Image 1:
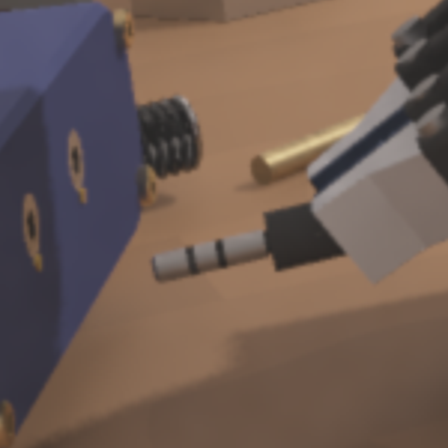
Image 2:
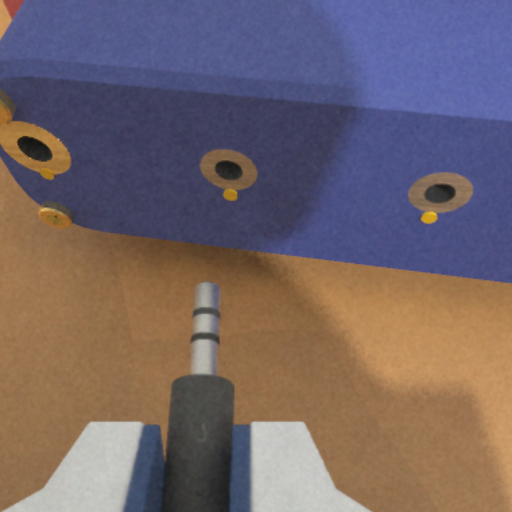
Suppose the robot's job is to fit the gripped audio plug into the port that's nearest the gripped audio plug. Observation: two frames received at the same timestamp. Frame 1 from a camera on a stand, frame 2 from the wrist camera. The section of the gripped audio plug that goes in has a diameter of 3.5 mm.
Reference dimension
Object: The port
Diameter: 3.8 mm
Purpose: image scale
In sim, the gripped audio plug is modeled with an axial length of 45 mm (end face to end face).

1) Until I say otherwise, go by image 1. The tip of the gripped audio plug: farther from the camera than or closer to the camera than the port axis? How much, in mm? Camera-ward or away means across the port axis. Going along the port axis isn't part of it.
1.4 mm farther
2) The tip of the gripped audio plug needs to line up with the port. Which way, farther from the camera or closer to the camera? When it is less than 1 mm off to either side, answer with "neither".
Closer
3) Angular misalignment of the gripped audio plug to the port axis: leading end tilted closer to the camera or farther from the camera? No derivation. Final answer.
Closer
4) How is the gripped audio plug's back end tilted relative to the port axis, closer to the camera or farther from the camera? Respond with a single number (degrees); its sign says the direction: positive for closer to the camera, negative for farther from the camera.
-8
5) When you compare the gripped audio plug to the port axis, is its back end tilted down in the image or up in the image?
Up
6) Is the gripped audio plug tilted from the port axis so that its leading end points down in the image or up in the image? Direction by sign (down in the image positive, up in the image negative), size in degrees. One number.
+7
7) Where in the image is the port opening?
x=31, y=225
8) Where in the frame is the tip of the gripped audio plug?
x=153, y=270
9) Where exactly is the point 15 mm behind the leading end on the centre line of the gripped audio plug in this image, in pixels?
x=277, y=240
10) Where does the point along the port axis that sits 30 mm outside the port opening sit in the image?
x=281, y=197
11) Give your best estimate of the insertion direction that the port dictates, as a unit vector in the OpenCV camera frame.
[-0.99, 0.11, 0.00]
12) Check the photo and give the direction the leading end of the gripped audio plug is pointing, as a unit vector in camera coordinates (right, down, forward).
[-0.96, 0.21, -0.16]
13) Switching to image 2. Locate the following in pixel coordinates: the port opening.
x=228, y=170
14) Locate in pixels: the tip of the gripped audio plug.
x=207, y=286
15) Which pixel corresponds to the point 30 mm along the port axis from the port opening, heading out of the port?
x=175, y=388
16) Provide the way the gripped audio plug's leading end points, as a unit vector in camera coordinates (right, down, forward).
[0.00, -0.85, 0.53]
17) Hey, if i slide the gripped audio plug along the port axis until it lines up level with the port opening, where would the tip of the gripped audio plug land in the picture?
x=227, y=203
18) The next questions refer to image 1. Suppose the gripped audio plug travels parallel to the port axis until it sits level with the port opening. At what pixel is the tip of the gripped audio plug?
x=38, y=283
